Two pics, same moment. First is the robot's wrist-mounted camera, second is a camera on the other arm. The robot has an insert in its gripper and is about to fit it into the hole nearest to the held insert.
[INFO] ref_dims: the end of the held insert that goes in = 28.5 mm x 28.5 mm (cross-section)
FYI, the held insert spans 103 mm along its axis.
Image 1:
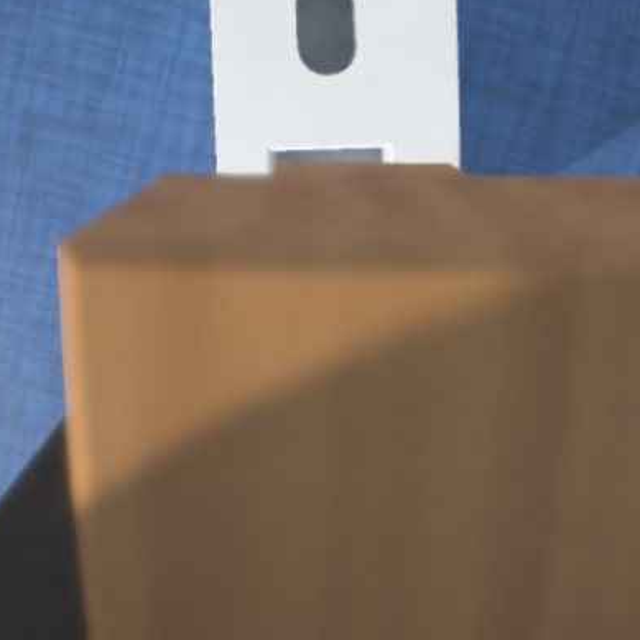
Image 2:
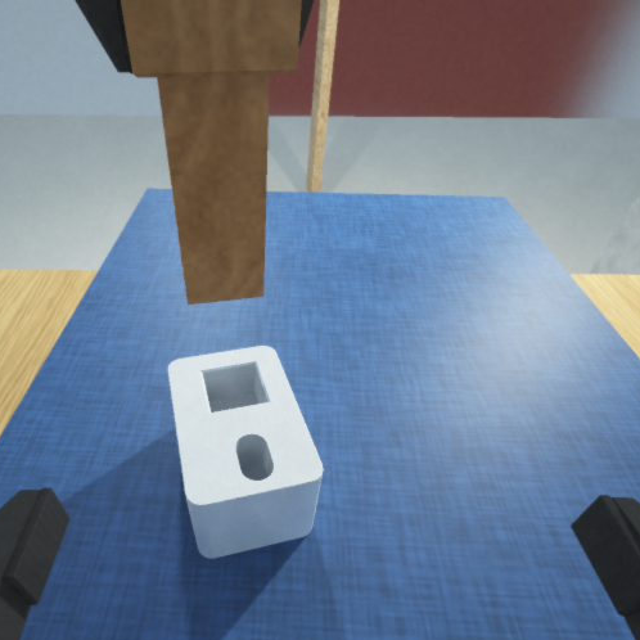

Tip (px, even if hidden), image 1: (362, 245)
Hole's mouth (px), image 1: (331, 207)
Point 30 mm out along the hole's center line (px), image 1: (335, 233)
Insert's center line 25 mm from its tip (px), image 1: (371, 279)
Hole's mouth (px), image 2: (234, 385)
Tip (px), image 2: (221, 281)
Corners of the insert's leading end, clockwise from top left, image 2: (185, 266), (247, 260), (259, 297), (191, 304)
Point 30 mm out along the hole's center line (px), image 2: (231, 340)
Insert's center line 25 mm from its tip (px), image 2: (217, 220)
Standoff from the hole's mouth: 65.6 mm
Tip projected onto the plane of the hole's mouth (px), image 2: (229, 394)
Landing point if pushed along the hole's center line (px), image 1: (346, 184)

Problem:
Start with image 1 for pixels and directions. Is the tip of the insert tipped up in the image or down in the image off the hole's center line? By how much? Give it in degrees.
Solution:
2 deg down

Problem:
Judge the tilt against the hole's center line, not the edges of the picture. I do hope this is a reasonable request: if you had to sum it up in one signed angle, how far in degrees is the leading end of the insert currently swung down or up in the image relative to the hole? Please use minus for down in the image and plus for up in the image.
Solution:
-2°

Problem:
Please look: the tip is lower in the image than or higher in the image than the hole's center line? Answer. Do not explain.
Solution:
Higher

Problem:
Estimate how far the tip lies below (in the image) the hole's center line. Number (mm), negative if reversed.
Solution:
-5.7

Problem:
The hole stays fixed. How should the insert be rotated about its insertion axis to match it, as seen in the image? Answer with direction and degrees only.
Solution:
counterclockwise 2 degrees

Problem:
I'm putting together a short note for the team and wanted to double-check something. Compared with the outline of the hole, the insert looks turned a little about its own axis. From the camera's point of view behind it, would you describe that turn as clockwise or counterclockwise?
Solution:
Clockwise

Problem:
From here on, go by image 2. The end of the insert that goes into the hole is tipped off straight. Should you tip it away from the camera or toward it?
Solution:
toward

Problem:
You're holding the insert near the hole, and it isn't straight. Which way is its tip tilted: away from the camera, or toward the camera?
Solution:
away
